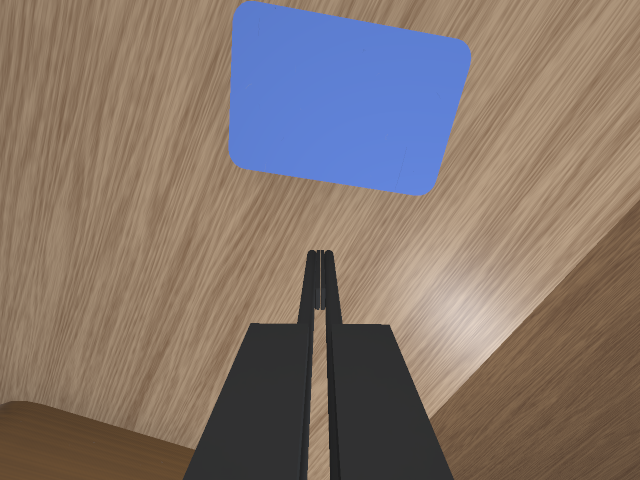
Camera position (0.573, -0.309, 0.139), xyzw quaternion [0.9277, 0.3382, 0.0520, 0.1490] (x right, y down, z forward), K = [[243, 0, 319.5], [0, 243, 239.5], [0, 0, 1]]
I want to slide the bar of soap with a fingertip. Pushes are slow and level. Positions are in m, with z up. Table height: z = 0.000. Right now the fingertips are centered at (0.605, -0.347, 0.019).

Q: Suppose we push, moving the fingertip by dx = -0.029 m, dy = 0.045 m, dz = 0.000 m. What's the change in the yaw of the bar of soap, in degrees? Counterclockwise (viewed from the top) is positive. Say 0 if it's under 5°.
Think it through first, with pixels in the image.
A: The push goes from (320, 257) to (334, 152).
In the image, it goes mostly up.
The center of mass is at (340, 114).
The push's line passes through the center of mass.
Pushing up, through the center of mass, slides it with almost no turn.
Answer: 0

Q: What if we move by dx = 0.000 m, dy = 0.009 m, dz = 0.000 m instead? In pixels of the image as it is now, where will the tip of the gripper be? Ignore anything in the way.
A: (330, 246)

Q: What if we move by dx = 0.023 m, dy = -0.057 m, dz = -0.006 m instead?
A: (290, 340)

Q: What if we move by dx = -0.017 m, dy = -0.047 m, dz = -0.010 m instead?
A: (249, 290)

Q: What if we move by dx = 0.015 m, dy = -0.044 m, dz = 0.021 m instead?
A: (287, 353)

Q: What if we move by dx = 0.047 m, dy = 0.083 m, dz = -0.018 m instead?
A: (480, 190)

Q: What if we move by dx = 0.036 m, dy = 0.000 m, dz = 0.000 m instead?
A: (369, 296)
